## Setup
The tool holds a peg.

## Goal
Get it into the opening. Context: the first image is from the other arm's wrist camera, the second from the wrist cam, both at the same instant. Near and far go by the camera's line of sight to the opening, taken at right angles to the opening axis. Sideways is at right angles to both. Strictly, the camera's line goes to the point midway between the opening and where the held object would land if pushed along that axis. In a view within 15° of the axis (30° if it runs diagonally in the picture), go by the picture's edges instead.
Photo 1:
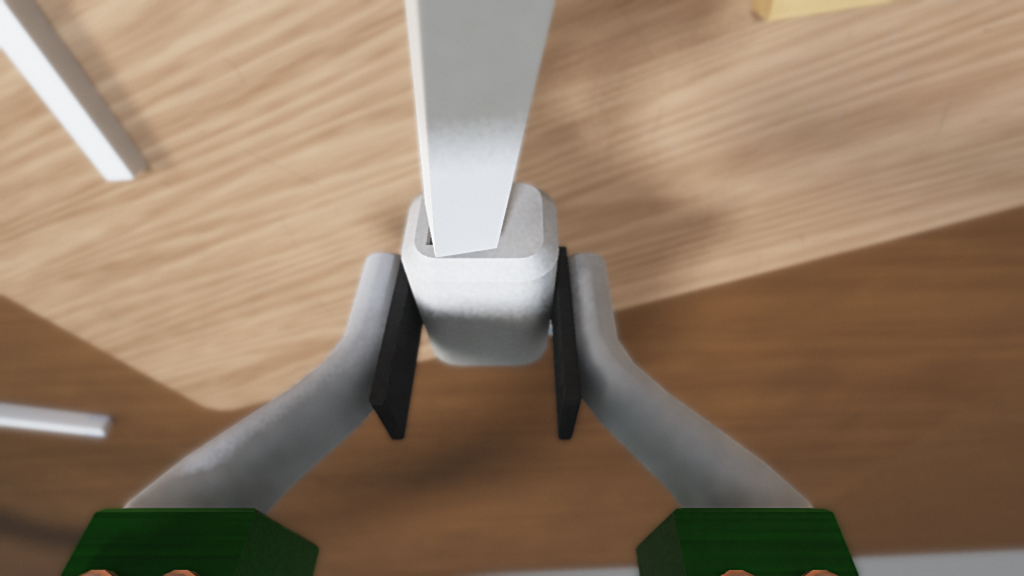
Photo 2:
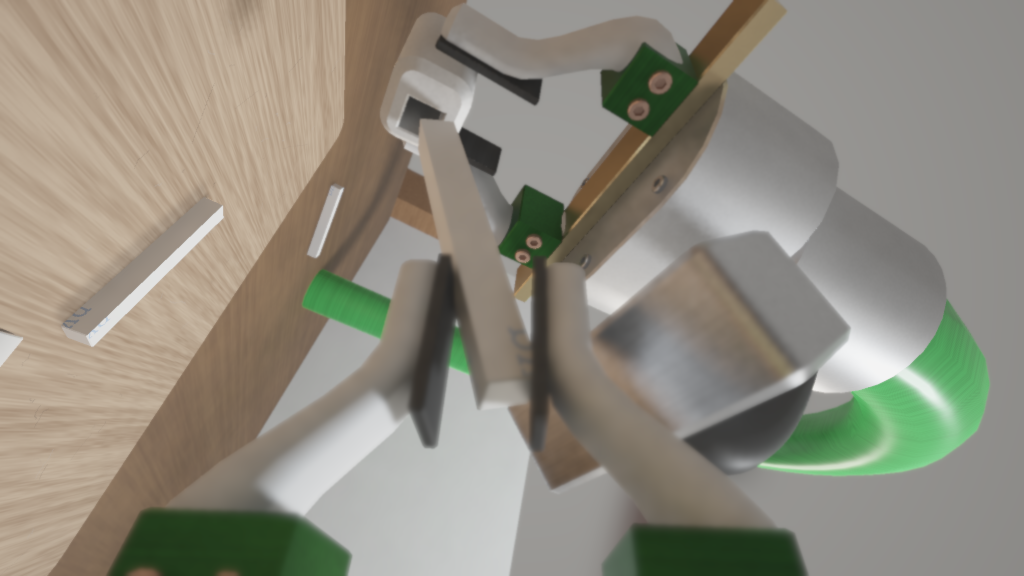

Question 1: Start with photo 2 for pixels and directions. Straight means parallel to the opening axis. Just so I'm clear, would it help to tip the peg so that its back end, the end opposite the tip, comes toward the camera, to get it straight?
No
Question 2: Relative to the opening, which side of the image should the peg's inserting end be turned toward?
Right
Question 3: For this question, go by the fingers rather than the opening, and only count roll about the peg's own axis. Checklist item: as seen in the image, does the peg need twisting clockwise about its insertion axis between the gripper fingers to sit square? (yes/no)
No
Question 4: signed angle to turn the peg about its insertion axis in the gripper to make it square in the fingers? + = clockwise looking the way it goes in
-13°
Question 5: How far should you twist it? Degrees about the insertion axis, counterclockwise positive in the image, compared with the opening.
-14
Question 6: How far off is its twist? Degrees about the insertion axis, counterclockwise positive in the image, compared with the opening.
+14
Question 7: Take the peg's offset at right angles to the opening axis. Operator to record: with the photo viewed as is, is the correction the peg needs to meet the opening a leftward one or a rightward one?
Leftward
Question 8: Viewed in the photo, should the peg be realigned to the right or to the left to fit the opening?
Left
